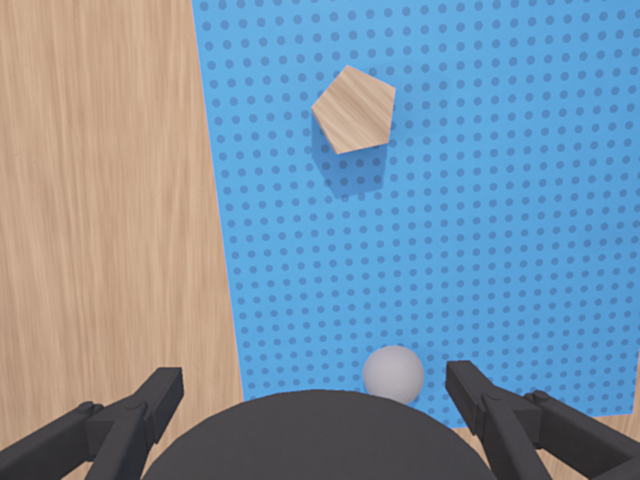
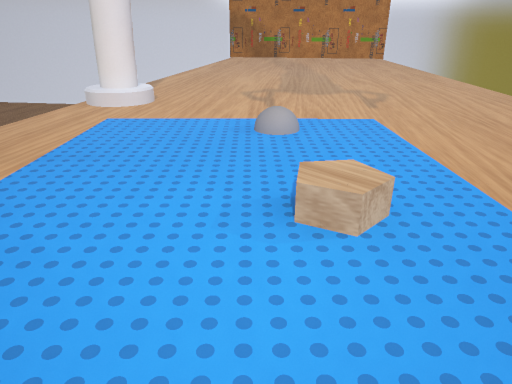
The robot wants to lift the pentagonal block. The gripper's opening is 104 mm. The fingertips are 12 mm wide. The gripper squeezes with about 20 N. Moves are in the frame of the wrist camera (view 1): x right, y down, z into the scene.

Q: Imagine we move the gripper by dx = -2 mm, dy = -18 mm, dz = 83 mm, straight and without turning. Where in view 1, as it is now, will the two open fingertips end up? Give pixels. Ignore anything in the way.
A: (228, 302) and (398, 298)

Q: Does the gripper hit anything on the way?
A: No

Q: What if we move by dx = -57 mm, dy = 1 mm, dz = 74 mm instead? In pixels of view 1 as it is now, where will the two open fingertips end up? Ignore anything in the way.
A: (132, 335) and (308, 332)

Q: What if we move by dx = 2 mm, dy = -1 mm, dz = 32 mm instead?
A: (212, 354) and (428, 349)

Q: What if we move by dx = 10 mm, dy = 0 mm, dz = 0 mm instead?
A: (209, 380) and (470, 374)

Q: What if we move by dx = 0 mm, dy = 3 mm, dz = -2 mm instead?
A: (181, 390) and (447, 384)

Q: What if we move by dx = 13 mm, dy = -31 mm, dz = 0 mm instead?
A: (216, 303) and (478, 297)

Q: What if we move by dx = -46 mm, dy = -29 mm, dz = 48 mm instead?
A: (128, 291) and (327, 287)

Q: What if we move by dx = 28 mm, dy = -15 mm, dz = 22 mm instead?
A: (262, 329) and (490, 324)

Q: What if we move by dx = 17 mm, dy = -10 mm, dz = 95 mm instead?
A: (262, 310) and (423, 307)
